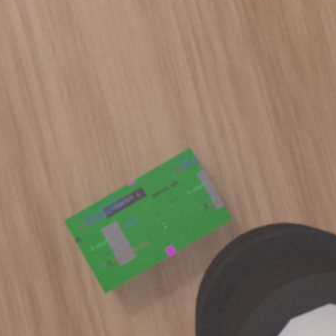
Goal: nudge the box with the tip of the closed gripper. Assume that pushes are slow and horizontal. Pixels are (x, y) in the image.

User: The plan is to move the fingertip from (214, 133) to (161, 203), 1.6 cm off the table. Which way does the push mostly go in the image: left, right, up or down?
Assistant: down

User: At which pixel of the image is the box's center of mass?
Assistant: (149, 219)

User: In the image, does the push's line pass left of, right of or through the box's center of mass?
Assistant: Through it

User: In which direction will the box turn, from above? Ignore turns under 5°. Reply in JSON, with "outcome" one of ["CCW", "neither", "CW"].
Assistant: {"outcome": "neither"}
